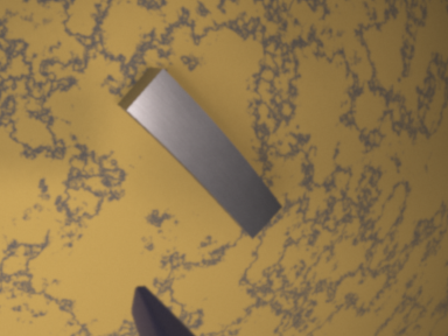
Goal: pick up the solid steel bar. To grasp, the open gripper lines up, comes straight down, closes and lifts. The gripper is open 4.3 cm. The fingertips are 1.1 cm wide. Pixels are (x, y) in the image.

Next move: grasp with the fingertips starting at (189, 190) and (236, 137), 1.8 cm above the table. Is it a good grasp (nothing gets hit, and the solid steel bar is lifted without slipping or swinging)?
Yes
